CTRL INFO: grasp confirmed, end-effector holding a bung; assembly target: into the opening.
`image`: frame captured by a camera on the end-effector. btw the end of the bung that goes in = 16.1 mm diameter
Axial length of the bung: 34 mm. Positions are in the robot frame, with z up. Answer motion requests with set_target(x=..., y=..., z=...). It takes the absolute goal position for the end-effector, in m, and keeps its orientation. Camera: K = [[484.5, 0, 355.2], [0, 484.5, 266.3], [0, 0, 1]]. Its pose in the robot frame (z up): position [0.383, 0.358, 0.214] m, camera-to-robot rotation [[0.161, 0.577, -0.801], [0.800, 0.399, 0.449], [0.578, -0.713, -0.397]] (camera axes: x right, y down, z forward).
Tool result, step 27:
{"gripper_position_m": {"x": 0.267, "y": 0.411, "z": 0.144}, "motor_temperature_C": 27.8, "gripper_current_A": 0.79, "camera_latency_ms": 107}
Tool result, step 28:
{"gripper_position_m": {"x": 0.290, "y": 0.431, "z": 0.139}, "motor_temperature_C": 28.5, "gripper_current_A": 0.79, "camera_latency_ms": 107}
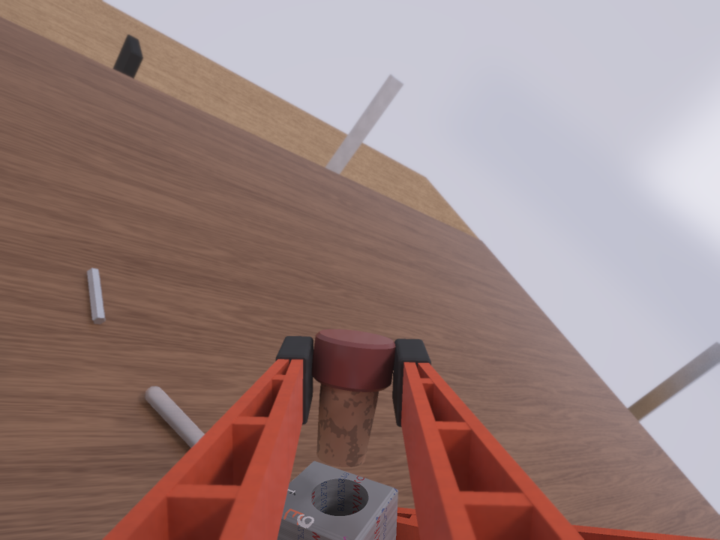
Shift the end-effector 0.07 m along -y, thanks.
set_target(x=0.290, y=0.361, z=0.139)

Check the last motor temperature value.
28.5 C
